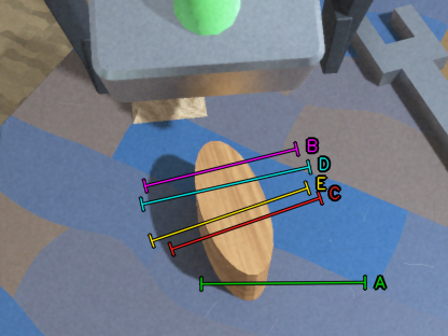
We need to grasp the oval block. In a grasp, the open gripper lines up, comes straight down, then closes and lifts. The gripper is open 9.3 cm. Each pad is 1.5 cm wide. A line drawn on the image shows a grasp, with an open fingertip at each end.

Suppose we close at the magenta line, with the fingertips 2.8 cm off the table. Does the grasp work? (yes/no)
yes
